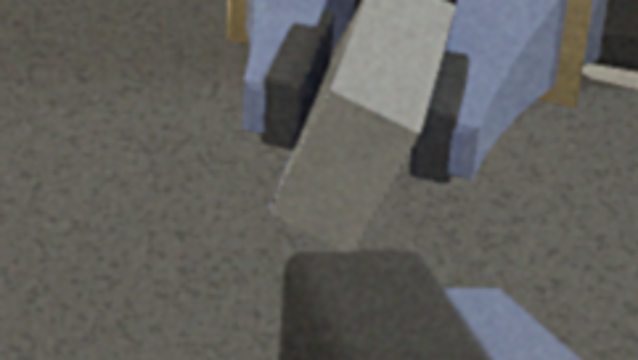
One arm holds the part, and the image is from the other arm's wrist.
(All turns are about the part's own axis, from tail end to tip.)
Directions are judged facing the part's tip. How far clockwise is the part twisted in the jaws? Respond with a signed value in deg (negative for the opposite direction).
18
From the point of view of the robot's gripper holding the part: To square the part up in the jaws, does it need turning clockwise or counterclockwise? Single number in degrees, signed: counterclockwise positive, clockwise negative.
-18
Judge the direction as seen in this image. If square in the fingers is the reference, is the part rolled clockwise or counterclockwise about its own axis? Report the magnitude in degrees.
clockwise, 18°
